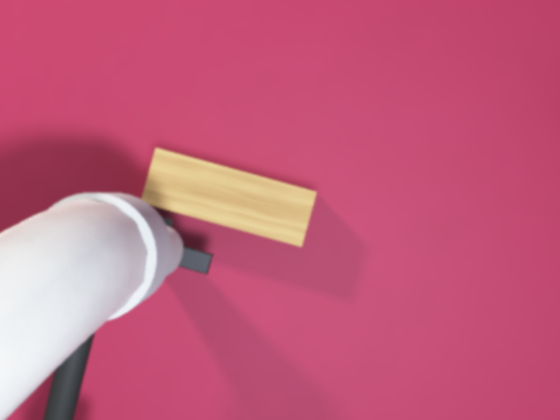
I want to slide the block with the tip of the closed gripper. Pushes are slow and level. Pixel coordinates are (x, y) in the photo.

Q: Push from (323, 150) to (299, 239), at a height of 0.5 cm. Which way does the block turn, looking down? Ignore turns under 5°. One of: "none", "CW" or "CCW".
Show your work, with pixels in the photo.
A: In the photo, it goes mostly down.
The center of mass is at (229, 197).
The push's line passes right of the center of mass.
Pushing down, right of the center of mass, turns it clockwise.
Answer: CW
